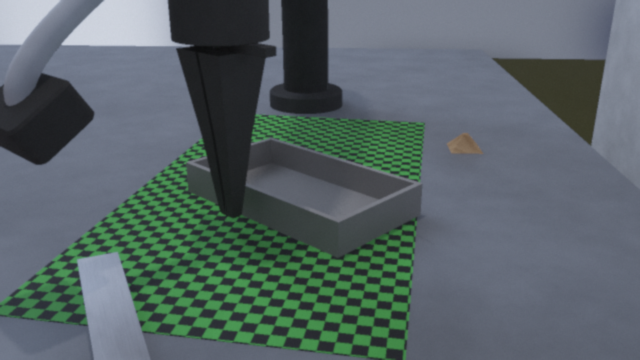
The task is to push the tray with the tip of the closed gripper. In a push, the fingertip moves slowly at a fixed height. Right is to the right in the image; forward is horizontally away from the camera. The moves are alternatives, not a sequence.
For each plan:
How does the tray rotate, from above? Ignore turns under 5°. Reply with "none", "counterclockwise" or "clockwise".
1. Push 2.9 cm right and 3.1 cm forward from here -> none
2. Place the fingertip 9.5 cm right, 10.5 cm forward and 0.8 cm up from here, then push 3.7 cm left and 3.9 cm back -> none
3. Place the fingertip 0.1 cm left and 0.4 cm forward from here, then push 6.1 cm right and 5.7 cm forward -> none
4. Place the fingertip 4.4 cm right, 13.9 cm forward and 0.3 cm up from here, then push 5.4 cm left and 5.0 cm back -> counterclockwise
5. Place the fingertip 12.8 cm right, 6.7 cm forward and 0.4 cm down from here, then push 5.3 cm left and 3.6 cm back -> clockwise
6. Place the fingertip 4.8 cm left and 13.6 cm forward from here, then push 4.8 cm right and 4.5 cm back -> none
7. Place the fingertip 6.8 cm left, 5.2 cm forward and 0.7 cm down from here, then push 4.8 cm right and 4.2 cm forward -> clockwise
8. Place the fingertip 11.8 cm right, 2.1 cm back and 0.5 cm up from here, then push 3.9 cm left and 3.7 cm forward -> none
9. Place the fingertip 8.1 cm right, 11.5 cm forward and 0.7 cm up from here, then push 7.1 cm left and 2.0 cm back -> counterclockwise
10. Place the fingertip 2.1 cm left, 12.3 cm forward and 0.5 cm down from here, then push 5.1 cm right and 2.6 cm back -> clockwise
